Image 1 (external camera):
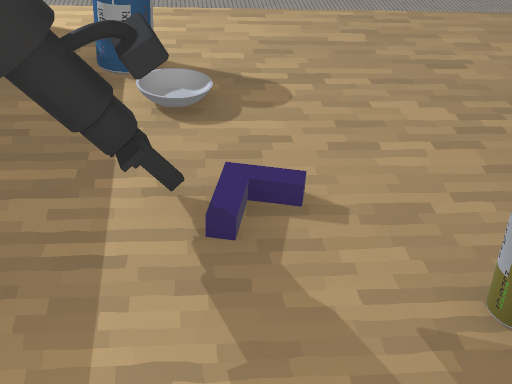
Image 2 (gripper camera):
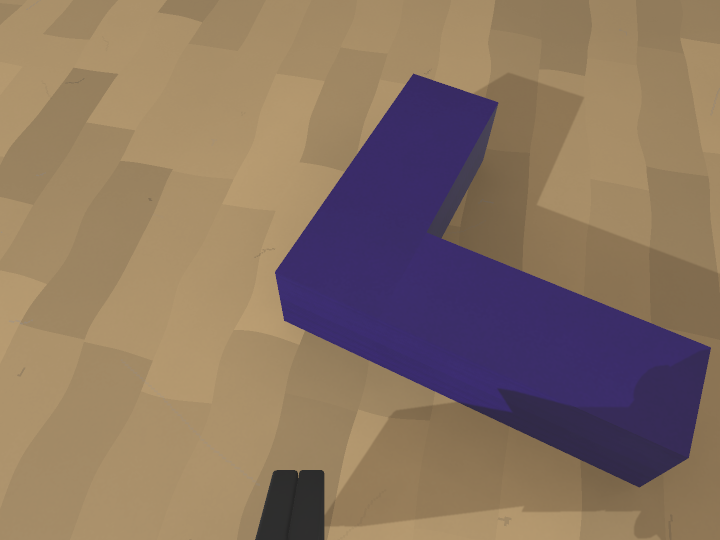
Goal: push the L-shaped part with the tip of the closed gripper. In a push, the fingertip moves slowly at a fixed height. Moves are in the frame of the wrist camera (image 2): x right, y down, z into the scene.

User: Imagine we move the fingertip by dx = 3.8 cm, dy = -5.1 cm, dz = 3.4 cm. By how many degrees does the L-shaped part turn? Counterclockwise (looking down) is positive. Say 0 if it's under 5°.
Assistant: 0

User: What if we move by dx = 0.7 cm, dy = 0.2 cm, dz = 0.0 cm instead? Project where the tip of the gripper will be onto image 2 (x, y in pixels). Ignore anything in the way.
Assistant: (332, 515)
